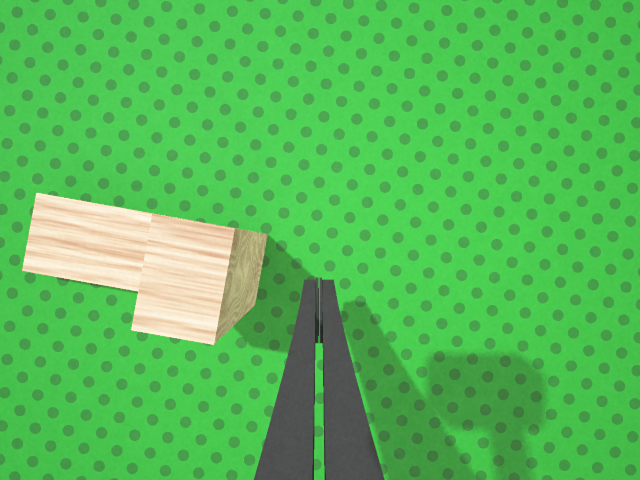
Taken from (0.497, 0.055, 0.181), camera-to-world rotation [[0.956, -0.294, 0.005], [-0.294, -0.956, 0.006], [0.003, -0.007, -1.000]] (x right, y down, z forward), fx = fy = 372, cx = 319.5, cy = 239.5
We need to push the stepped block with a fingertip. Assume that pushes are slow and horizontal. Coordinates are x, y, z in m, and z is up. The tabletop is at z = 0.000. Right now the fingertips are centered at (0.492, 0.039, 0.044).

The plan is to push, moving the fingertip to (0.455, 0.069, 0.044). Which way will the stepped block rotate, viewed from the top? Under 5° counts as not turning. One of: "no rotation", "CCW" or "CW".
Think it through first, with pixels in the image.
The push goes from (319, 288) to (199, 241).
In the image, it goes mostly left.
The center of mass is at (173, 259). Projected to the push's height, it's at (152, 262).
The push's line passes above the center of mass.
Pushing left, above the center of mass, turns it counterclockwise.
Answer: CCW

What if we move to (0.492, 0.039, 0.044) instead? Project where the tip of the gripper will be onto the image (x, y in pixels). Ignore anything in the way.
(319, 288)

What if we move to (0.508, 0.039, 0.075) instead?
(372, 285)

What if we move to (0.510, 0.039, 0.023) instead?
(360, 269)

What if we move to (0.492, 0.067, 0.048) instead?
(296, 216)

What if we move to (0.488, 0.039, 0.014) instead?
(311, 282)

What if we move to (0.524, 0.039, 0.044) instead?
(403, 262)
